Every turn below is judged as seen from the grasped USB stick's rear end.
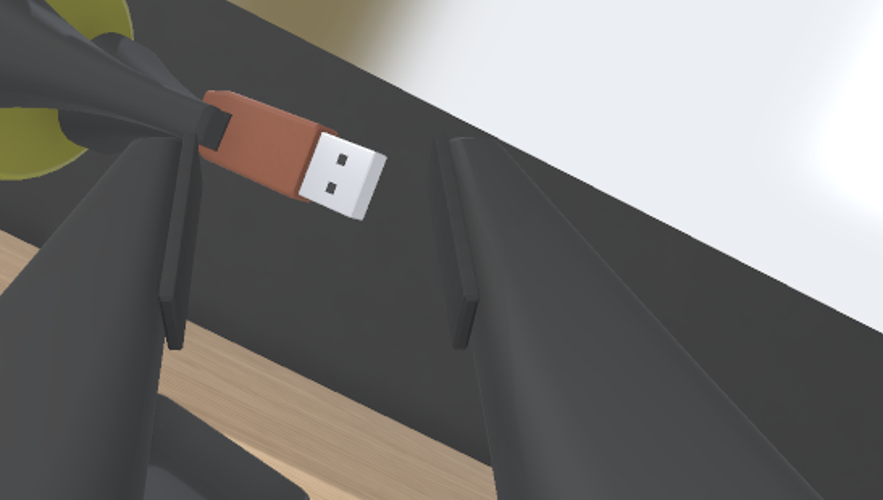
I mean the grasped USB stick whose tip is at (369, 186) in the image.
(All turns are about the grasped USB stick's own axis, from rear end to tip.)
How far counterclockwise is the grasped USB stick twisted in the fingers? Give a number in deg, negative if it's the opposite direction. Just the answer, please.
-4

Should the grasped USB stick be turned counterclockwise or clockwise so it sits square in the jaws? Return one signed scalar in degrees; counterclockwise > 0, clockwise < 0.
4
